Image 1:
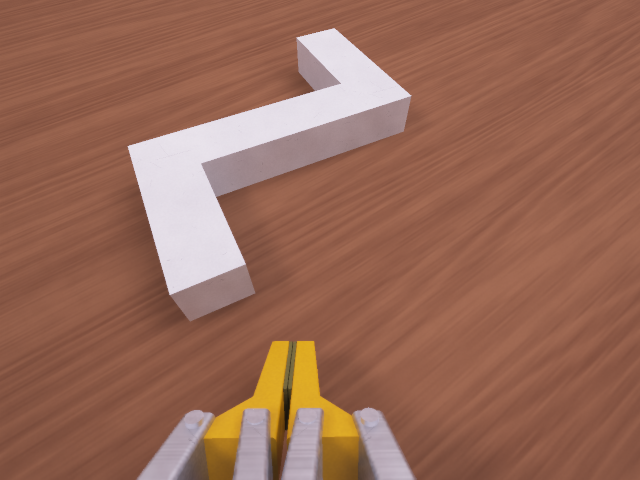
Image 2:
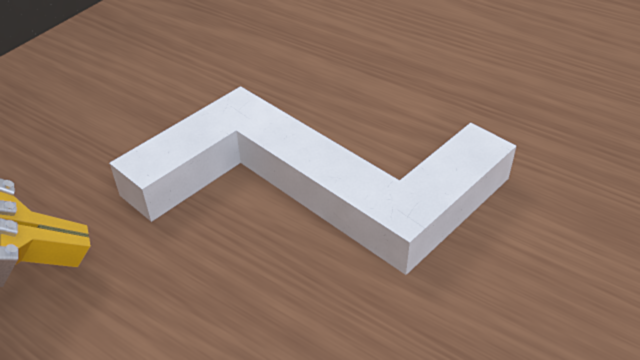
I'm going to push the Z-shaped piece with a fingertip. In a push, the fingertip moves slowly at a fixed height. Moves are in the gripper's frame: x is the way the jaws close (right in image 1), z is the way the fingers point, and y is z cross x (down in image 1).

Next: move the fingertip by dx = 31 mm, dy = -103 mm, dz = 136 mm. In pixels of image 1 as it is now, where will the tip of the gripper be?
(351, 85)

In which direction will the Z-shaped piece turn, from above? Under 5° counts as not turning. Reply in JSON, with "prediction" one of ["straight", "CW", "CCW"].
{"prediction": "CCW"}

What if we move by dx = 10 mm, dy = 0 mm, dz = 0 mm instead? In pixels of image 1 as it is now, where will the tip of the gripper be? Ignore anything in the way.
(321, 359)

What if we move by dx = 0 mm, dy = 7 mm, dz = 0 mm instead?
(294, 376)

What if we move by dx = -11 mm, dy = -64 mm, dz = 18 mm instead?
(258, 169)

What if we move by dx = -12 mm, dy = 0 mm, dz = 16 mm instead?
(265, 334)

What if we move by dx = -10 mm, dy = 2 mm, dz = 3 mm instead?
(266, 359)
